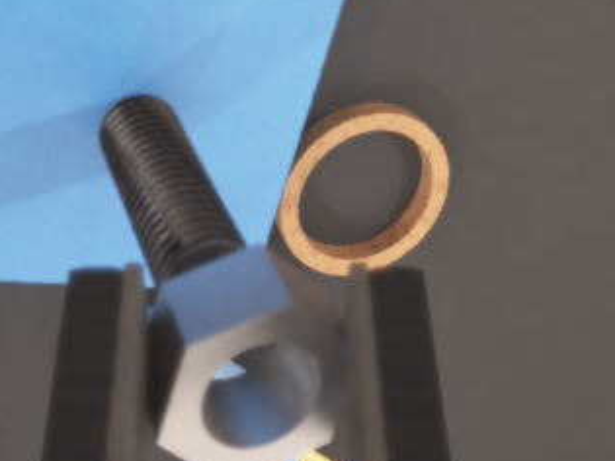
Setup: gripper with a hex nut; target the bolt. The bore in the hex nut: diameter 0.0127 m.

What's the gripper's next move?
It's lined up and straight, so slide it straight on.
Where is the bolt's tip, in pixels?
x=209, y=285
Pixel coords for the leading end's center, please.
x=230, y=329
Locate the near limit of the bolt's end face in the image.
x=193, y=248
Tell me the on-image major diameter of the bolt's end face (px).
102
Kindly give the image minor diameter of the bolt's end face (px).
78
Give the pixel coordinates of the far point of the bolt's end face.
x=226, y=320
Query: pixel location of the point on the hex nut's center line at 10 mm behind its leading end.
x=261, y=395
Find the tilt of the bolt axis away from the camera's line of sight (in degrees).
41
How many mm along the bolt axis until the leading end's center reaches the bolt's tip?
7.8 mm
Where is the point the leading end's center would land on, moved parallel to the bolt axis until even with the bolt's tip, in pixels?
x=210, y=284
